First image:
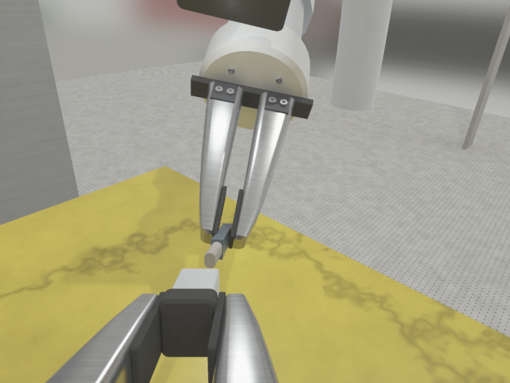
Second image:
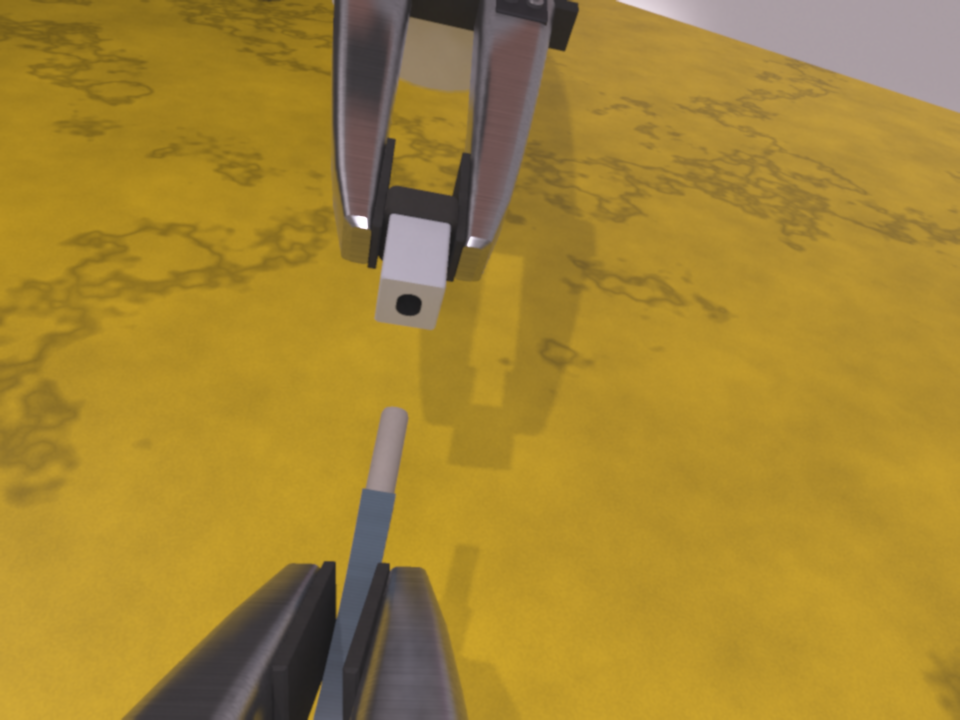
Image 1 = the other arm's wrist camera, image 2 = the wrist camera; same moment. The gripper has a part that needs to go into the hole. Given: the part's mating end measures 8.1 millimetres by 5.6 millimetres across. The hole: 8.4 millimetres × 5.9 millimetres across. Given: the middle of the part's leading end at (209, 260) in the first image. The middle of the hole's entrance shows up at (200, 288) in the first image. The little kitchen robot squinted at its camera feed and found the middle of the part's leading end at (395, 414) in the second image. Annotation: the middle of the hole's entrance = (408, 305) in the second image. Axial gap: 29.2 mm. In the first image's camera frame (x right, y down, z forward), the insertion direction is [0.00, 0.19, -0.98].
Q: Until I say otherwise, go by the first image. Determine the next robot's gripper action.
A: Swing the part's back end 4.9° left and 2.8° toward the camera, pivoting on its tip. Turn it 2.5° clockwise, as seen from its back end. Then guide it straight in.

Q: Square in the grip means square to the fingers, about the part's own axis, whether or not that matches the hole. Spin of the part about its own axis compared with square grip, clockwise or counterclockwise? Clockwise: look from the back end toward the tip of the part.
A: Clockwise

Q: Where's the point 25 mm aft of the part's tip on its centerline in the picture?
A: (218, 246)

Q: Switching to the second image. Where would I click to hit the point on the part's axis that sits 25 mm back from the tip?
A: (372, 531)

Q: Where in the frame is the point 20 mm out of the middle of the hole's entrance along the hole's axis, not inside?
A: (399, 377)

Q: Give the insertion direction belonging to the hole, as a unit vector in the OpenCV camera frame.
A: [0.04, -0.82, 0.57]

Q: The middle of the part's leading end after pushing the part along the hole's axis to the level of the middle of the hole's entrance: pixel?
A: (408, 305)

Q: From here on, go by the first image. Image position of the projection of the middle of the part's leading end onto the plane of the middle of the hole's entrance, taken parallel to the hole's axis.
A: (200, 288)

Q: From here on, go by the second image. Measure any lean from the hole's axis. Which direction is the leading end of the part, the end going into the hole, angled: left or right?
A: right
